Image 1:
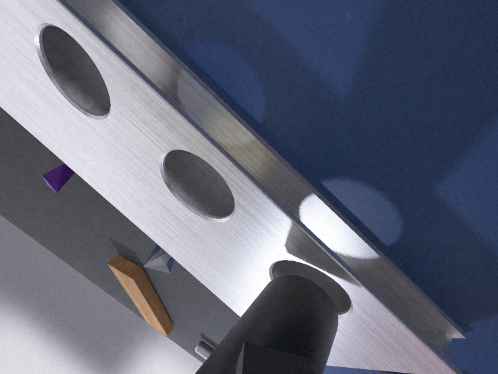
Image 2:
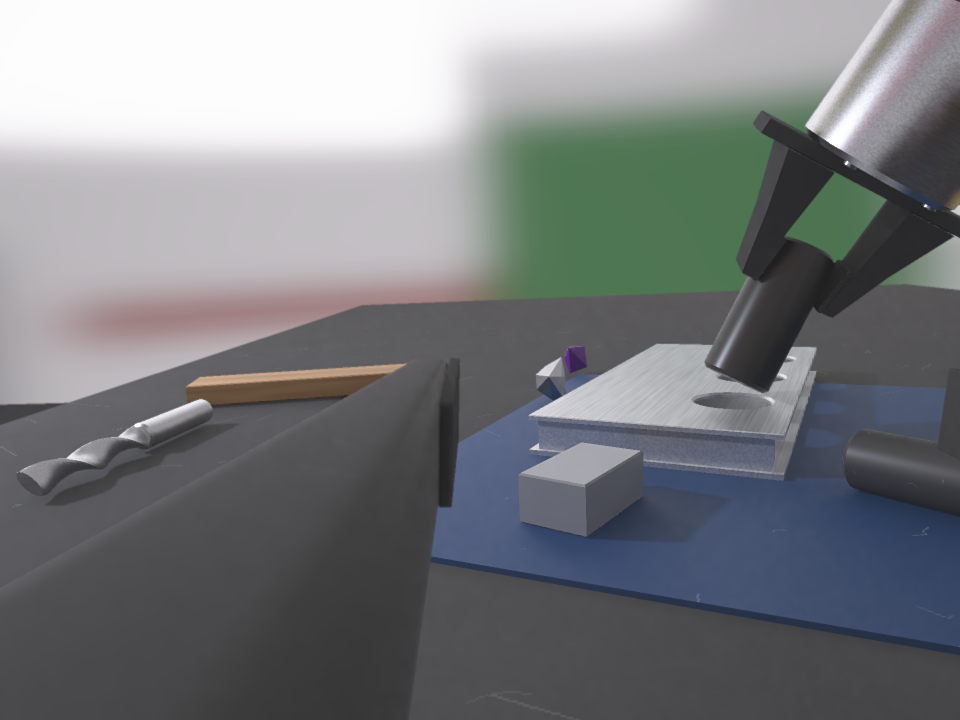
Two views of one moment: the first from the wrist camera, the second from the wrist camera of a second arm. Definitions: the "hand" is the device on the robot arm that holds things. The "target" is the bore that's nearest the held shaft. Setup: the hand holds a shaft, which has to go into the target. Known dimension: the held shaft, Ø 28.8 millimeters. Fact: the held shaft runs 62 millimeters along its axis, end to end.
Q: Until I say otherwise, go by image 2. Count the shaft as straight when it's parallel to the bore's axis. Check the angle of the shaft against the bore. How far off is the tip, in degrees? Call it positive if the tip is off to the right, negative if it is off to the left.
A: -25°

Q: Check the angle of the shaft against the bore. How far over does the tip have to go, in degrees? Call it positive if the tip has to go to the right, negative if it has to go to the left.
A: +25°

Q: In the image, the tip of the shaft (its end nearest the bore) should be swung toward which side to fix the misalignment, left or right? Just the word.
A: right

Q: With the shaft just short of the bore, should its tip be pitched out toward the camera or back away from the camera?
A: Back away from the camera
